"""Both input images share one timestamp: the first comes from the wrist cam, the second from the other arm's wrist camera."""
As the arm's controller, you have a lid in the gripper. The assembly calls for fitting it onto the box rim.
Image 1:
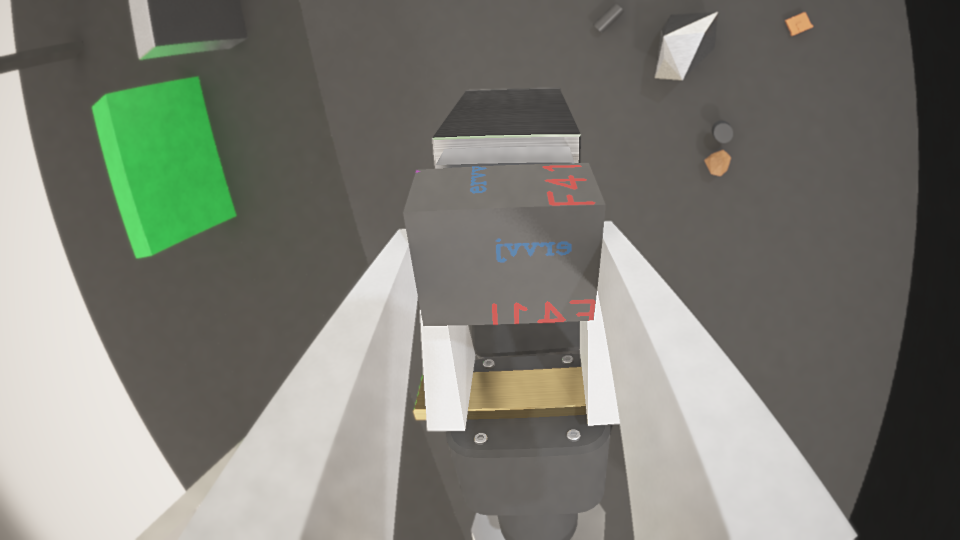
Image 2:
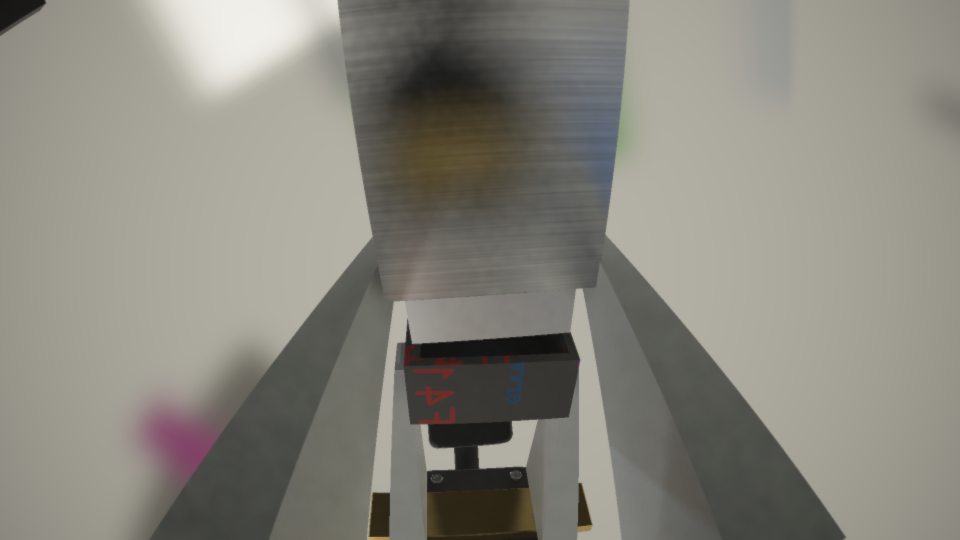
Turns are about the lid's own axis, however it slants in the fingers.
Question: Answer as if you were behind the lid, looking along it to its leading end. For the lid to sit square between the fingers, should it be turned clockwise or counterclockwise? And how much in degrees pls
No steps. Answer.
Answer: 0.0 deg

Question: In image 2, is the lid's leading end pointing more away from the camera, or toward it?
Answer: Toward
